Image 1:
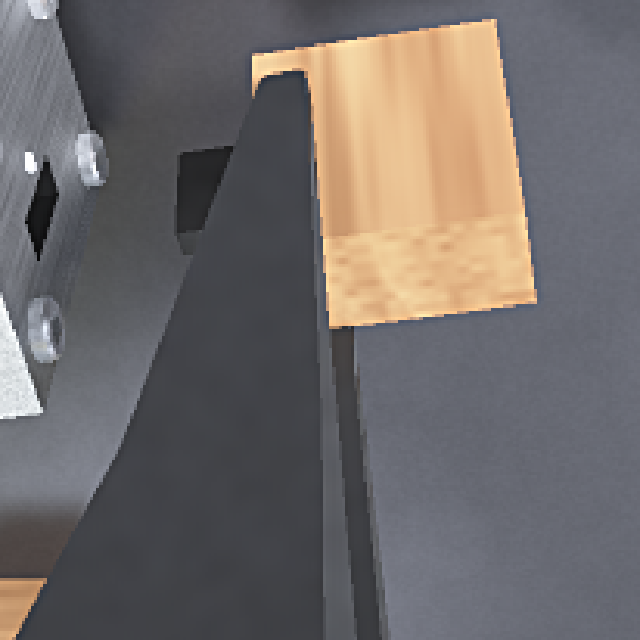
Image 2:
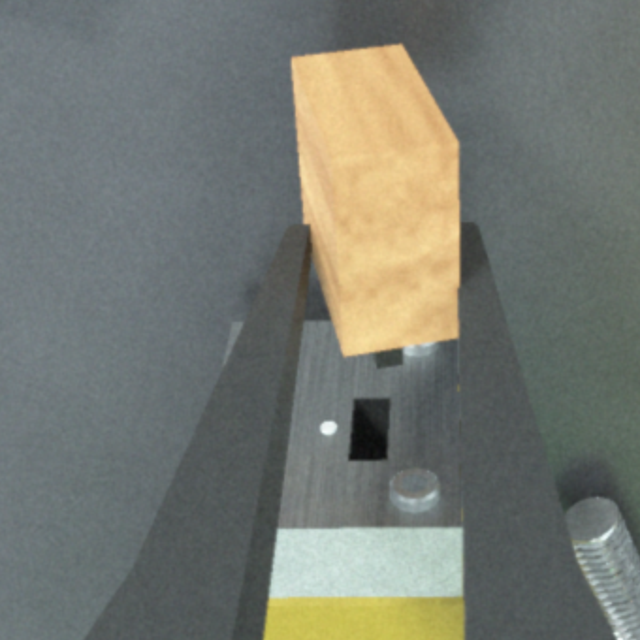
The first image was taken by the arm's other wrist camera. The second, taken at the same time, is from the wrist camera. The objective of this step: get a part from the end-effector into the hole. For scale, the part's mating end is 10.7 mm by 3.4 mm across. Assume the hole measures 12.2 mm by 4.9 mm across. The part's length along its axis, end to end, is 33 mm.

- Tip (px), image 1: [180, 204]
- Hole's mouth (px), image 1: [42, 207]
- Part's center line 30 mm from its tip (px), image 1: [482, 161]
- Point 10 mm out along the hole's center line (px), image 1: [140, 193]
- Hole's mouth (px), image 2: [370, 428]
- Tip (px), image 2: [380, 342]
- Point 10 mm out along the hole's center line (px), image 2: [366, 365]
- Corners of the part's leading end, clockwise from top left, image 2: [359, 320], [384, 316], [403, 364], [376, 369]
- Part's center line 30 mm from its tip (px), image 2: [370, 123]
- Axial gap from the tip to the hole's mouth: 13.6 mm
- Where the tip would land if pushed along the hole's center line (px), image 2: [384, 428]
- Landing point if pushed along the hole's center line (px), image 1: [47, 222]
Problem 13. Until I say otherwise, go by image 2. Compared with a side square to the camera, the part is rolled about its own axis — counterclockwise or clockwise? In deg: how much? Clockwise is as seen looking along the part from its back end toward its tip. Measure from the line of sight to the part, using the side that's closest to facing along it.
Counterclockwise, 10.7°
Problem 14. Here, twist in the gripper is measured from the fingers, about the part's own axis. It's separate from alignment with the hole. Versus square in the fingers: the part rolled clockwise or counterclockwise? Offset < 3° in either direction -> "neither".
Counterclockwise
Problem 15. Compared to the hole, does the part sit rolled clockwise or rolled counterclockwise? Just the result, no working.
Counterclockwise
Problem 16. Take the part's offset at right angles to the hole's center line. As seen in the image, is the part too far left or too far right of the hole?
Too far right
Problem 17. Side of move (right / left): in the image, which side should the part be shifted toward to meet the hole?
Left
